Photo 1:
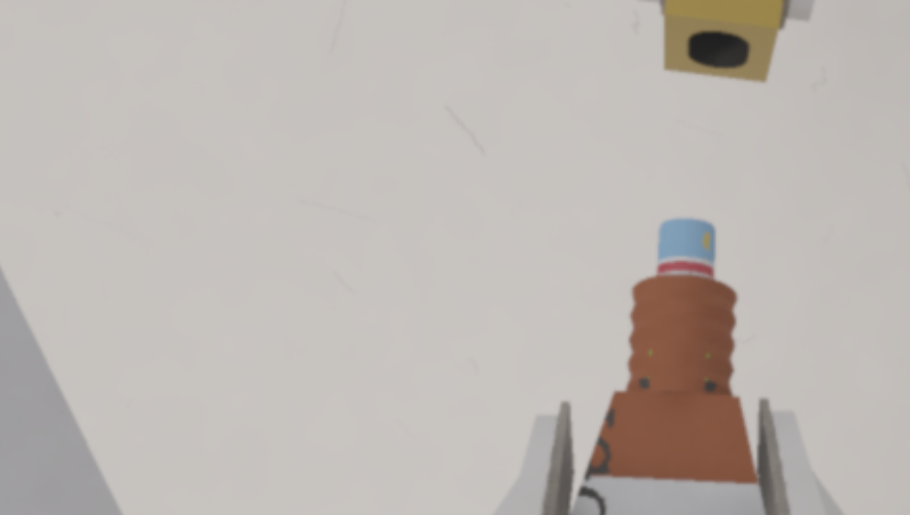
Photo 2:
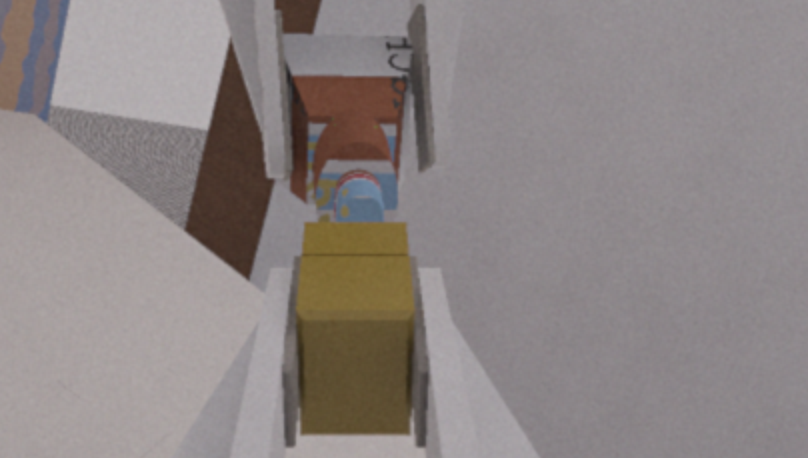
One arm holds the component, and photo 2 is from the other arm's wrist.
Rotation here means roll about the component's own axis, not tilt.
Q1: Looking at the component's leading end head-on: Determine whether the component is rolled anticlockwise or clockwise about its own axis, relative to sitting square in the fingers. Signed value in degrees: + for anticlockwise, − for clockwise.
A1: -2
